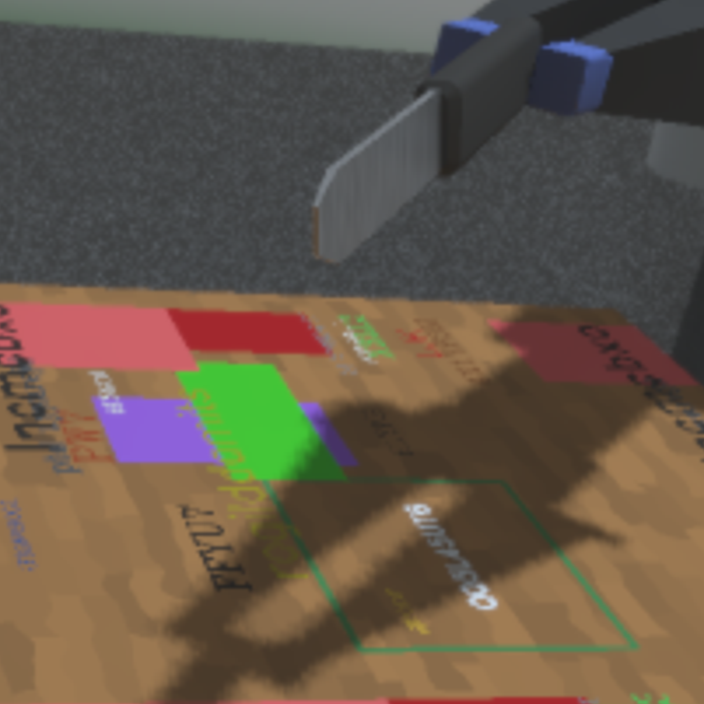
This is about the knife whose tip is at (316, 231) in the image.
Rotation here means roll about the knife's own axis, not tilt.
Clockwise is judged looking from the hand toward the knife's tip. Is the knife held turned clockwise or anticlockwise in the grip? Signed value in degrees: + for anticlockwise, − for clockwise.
-12
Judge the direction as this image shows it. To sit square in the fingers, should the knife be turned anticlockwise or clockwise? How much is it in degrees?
Clockwise, 12 deg
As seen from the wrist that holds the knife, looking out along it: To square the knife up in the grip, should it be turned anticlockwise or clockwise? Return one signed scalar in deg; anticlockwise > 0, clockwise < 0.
12
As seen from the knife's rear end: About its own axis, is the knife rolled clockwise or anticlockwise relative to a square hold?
Clockwise
